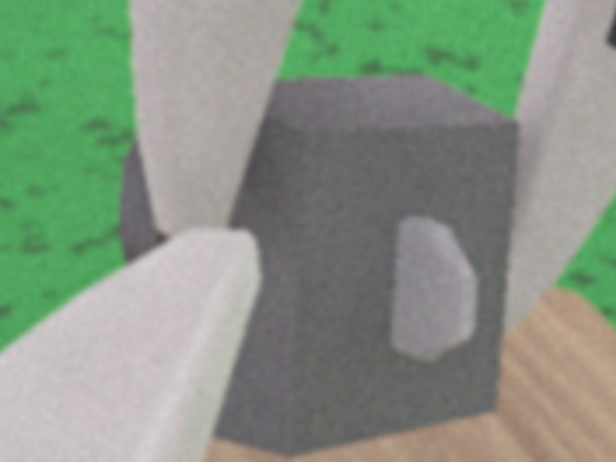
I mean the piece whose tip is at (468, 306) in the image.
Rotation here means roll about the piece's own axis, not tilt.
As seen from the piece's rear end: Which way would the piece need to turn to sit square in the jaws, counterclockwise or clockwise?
counterclockwise
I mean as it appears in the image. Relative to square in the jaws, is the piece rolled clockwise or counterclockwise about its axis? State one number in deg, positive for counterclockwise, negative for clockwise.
20
